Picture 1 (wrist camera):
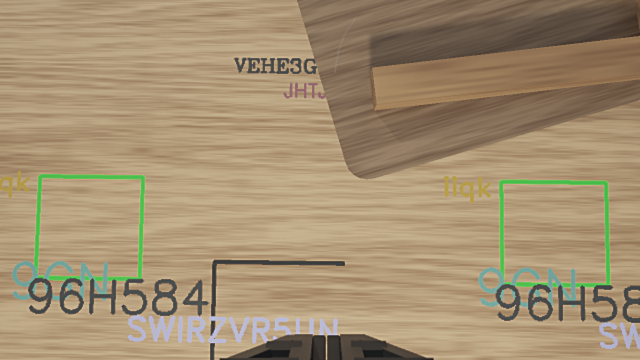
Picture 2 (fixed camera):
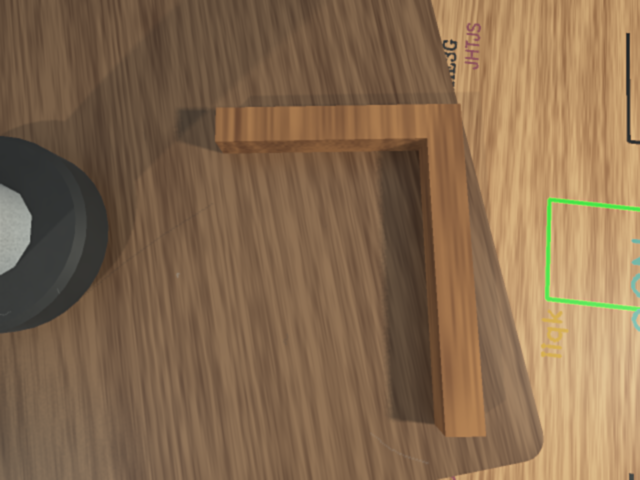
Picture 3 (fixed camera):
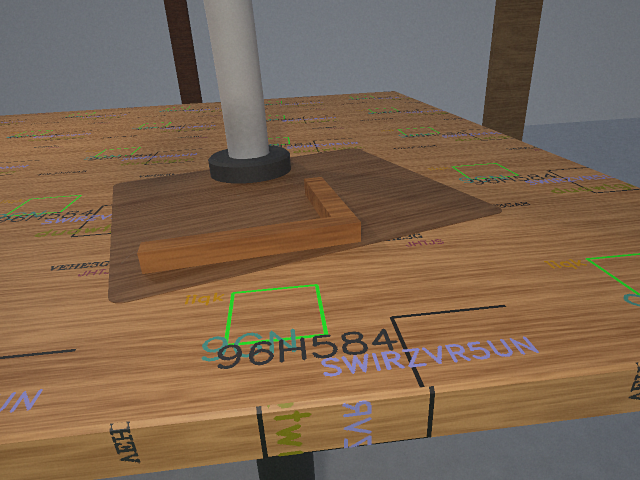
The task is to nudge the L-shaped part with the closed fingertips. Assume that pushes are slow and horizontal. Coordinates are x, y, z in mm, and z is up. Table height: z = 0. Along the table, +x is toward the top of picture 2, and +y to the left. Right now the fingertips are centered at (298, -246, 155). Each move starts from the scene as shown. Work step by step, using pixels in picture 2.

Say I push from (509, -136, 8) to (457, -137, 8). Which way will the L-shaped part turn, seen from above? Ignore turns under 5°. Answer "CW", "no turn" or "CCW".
Center of mass: (395, 206)
Path: (387, 49) to (392, 147)
The line of the push goes through the center of mass.
That leaves almost no lever to turn it.
Answer: no turn

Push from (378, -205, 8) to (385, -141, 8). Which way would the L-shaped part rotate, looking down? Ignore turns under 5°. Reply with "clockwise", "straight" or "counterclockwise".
Center of mass: (395, 206)
Path: (548, 314) to (405, 298)
Looking along the push, its line passes 42 mm left of the center of mass.
Pushing on the left turns it clockwise.
Answer: clockwise

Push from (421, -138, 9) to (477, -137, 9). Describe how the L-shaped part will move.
Center of mass: (395, 206)
Path: (397, 221) to (392, 108)
The line of the push goes through the center of mass.
That leaves almost no lever to turn it.
Answer: It slides along with almost no turn.

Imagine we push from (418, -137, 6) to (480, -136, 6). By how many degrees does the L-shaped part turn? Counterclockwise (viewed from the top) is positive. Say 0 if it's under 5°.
Center of mass: (395, 206)
Path: (394, 227) to (388, 105)
The line of the push goes through the center of mass.
That leaves almost no lever to turn it.
Answer: 0
